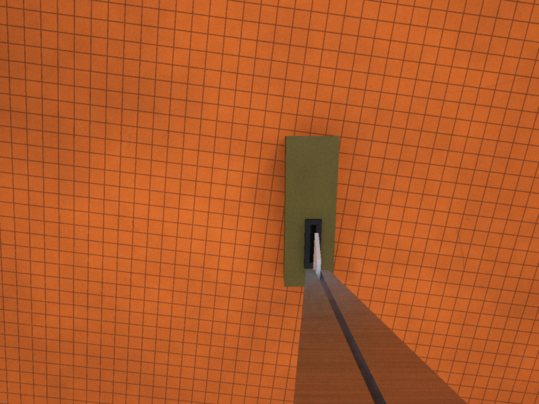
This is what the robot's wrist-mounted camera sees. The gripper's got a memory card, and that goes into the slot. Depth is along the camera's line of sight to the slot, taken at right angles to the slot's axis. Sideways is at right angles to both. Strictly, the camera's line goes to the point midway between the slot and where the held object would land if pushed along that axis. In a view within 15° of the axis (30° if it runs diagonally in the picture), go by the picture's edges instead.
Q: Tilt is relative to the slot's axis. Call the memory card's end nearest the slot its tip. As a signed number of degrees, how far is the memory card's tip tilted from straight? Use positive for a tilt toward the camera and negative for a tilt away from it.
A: +5°

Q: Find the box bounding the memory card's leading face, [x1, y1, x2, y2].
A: [313, 232, 318, 269]

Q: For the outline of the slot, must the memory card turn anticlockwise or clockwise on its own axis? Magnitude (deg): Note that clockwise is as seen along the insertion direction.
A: 0°

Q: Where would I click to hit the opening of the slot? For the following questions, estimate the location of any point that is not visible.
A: (312,244)

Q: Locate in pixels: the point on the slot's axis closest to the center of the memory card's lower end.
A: (315,251)

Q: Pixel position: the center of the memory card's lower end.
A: (315,251)

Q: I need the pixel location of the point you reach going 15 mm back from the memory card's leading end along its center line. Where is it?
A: (316,264)

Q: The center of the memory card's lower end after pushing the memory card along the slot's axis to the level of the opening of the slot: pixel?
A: (312,244)

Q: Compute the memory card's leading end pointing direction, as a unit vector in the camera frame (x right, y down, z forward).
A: [0.10, -0.34, 0.94]

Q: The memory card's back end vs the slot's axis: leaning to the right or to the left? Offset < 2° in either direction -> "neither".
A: Left

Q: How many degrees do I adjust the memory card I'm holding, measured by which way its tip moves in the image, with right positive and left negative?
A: -8°

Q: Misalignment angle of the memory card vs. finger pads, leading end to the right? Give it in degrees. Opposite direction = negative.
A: 6

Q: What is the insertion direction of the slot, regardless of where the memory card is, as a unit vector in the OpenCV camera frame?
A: [0.00, -0.21, 0.98]

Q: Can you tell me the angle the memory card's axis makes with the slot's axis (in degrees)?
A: 10°
